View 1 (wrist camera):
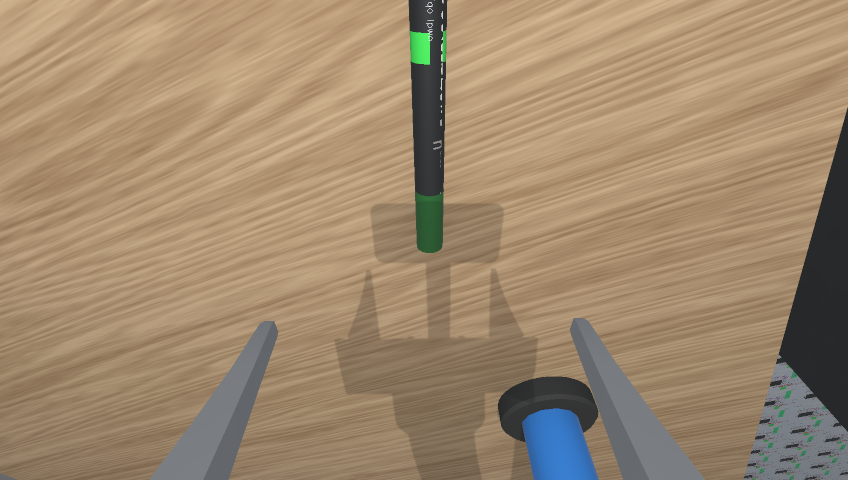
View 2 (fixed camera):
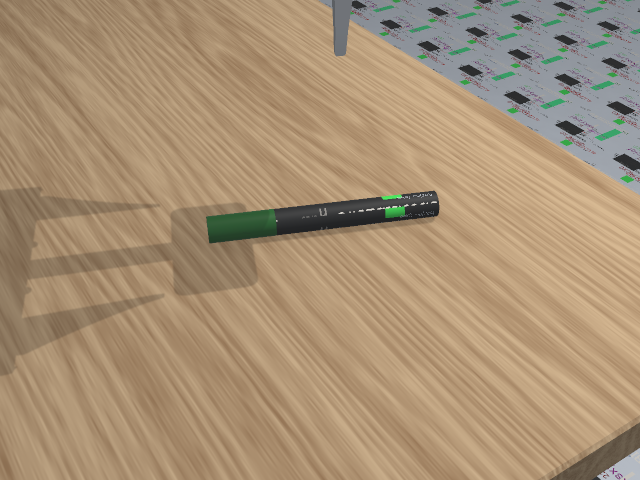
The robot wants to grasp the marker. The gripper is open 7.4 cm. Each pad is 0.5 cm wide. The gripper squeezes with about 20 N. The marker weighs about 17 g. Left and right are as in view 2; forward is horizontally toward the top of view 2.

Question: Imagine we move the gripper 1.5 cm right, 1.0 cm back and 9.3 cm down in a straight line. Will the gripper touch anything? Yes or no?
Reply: No
